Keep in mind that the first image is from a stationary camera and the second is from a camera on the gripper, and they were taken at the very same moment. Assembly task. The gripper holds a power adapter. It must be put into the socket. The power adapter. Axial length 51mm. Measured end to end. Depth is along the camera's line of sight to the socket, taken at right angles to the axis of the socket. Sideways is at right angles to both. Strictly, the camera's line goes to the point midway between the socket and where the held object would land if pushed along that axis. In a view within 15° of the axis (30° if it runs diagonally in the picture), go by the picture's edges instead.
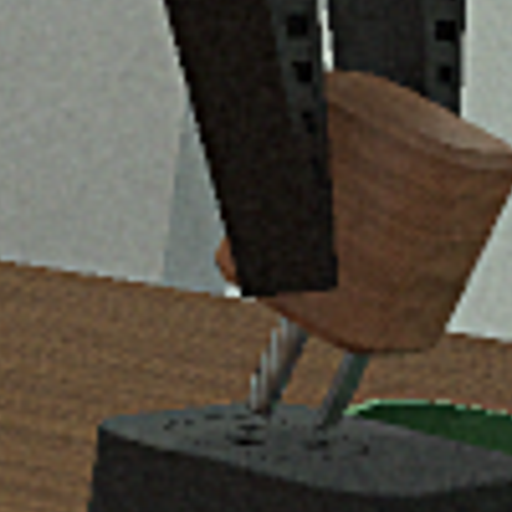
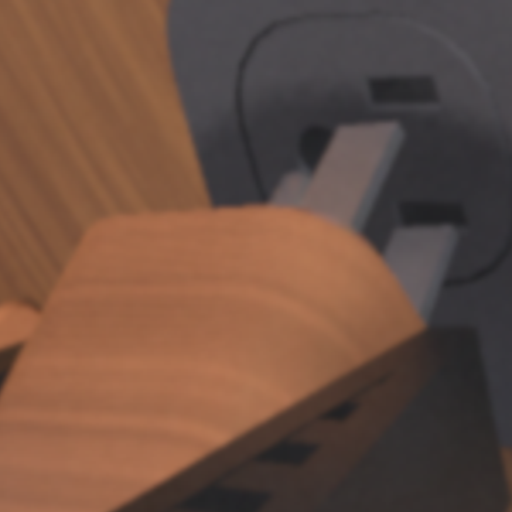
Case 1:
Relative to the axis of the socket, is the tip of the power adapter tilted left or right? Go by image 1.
left
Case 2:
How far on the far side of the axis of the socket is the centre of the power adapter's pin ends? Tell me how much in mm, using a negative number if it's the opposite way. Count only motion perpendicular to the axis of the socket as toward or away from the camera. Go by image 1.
0
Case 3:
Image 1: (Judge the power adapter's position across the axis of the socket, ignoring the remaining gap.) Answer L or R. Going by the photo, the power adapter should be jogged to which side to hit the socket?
L
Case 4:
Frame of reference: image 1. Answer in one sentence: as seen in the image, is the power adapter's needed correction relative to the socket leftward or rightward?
Its needed correction is leftward.
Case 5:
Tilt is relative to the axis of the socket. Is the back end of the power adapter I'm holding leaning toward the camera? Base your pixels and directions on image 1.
Yes.
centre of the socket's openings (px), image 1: (267, 438)
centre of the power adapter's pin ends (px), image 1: (277, 409)
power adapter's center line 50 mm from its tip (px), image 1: (410, 118)
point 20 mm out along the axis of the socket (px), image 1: (284, 312)
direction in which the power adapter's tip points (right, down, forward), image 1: [-0.38, 0.88, 0.30]
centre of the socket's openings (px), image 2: (370, 156)
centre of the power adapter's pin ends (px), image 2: (355, 184)
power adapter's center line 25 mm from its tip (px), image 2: (257, 407)
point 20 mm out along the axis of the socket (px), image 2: (260, 264)
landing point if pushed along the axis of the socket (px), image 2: (378, 160)
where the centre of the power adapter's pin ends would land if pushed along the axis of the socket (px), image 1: (272, 438)
